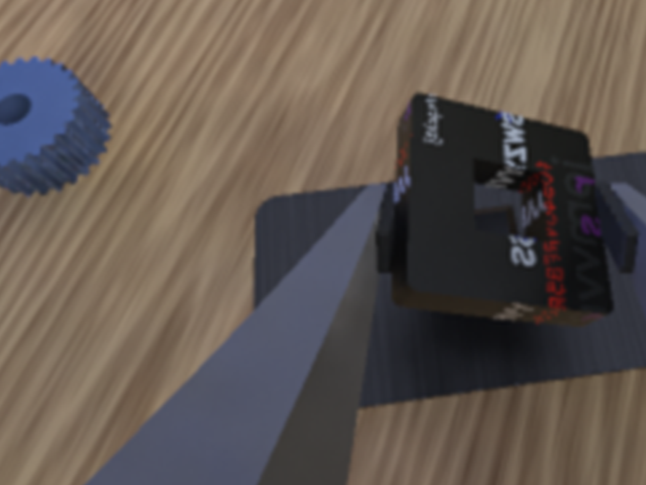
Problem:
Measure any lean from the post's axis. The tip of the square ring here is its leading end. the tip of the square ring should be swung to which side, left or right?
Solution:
right
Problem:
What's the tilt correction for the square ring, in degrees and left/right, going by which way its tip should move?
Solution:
21° right
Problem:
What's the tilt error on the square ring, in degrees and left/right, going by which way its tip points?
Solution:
21° left
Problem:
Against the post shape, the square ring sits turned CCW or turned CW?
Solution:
CW
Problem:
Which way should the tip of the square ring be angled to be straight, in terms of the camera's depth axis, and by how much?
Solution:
Away from the camera, 7°
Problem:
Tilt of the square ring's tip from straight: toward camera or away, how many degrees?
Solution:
Toward, 7°
